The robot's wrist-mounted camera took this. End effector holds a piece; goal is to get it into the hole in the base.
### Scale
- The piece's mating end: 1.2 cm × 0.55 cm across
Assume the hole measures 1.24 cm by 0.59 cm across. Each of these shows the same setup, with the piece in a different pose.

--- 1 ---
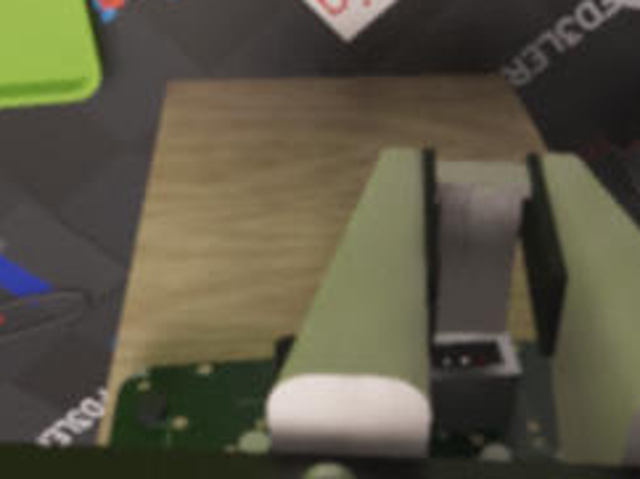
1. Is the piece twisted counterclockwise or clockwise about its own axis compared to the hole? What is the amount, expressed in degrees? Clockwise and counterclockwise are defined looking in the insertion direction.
9° clockwise

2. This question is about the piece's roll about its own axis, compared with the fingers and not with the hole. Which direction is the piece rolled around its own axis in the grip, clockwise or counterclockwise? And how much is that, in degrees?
0°

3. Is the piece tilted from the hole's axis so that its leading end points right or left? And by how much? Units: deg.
1° right

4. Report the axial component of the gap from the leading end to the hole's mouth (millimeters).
5.0

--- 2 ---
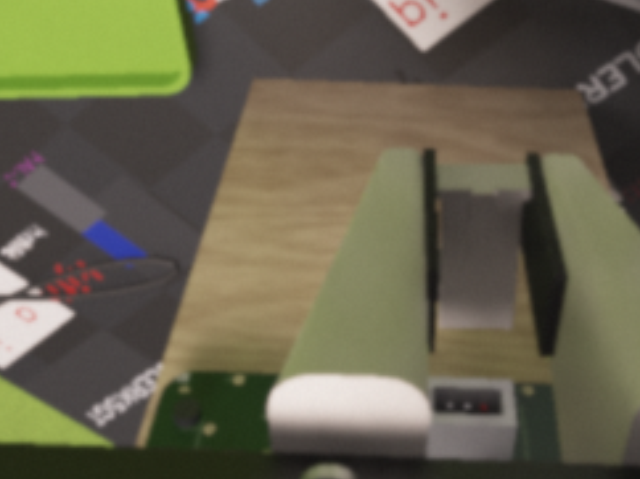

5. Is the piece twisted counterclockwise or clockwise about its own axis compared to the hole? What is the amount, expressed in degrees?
0°

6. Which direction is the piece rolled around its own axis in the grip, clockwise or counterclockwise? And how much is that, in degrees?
0°

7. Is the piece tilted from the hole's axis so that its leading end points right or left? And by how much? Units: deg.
3° right

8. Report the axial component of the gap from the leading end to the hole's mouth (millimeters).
18.2
